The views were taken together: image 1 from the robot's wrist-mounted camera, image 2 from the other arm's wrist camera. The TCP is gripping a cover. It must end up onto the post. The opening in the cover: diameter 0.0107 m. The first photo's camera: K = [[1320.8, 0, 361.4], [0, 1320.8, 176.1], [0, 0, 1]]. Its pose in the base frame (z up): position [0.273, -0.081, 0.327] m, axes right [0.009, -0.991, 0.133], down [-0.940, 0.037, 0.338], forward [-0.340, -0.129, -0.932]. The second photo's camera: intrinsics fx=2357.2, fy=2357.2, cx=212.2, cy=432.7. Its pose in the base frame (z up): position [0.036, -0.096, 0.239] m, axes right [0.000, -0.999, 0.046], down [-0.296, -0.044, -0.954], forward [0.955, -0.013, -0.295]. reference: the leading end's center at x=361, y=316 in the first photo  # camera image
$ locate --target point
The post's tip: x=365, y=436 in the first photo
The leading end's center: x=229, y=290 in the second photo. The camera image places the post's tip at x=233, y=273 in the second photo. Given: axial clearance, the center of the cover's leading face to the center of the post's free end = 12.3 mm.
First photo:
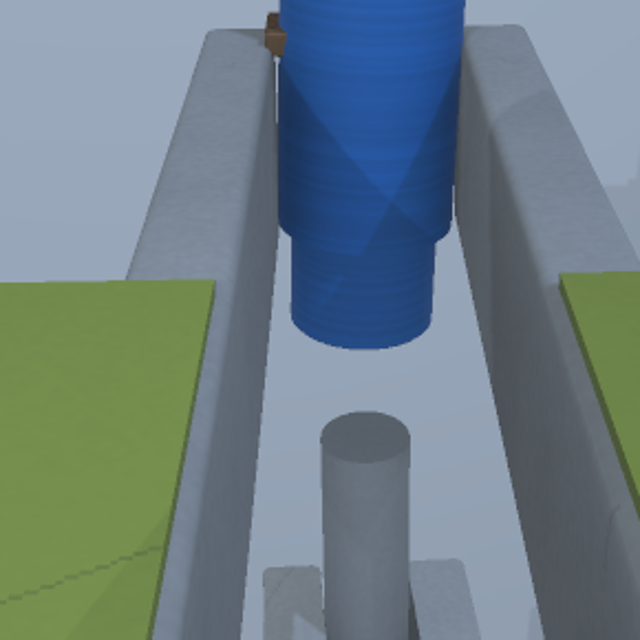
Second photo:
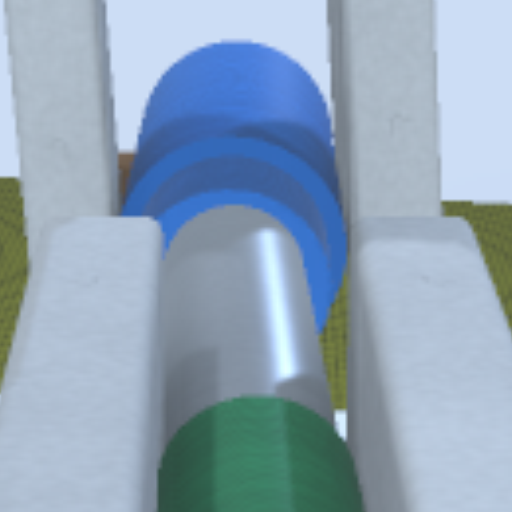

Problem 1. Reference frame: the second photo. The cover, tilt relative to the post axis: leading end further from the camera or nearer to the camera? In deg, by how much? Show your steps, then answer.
Leading end at x=229, y=290
50 mm back along its center line: x=235, y=146
If it were straight, that would be at x=214, y=135
The difference has a component of 13.1 px further from the camera
At about 10.25 px/mm, that's 13.1 / 10.25 = 1.3 mm
Its tail end leans asin(1.3 / 50) = 1° that way, so its leading end points nearer to the camera
Final answer: nearer, 1°
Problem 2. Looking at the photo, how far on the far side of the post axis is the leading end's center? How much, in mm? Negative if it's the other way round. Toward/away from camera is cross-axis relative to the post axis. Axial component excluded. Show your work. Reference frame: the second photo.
The second photo: leading end at x=229, y=290, post at x=233, y=273
The first photo: leading end at x=361, y=316, post at x=365, y=436
Let g be the gap along the axis, d the offset away from the second photo's camera, and s the offset to the right in the second photo
s ≈ -0.4 mm
In the second photo it looks -1.3 mm out along the axis: 0.29 g - 0.96 d = -1.3
In the first photo it looks 13.0 mm out along the axis: 0.82 g + 0.57 d - 0.01 s = 13.0
Solving: g = 12.3 mm, d = 5.1 mm
Final answer: 5.1
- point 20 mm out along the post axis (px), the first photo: x=363, y=275
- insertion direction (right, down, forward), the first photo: [0.01, 0.92, 0.40]
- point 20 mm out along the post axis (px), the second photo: x=225, y=199
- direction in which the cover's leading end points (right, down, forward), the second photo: [-0.02, 0.33, -0.94]
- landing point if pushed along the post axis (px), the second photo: x=234, y=342
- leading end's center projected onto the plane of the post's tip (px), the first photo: x=362, y=410
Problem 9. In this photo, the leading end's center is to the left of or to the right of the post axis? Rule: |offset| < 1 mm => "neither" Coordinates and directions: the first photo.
neither
